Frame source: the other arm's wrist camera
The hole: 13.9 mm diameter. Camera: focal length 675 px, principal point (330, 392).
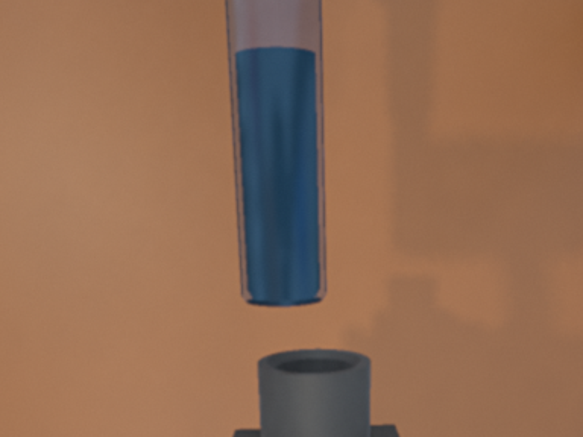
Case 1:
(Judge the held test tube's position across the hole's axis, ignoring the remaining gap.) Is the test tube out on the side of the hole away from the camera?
No
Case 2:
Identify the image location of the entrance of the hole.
(314, 361)
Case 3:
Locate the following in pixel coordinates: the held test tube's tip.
(284, 300)
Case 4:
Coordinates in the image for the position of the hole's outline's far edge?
(313, 352)
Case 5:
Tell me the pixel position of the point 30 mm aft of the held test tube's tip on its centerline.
(276, 82)
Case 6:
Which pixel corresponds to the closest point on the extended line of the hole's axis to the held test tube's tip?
(312, 289)
